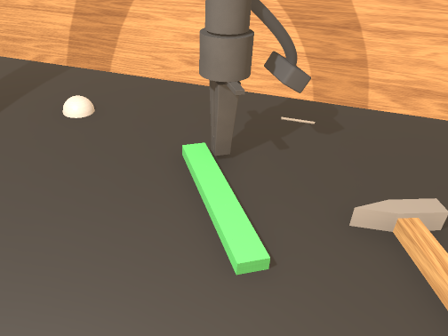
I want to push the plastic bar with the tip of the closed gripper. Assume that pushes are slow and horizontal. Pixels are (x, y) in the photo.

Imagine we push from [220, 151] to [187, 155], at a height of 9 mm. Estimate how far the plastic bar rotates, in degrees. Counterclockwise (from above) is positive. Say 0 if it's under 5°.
16
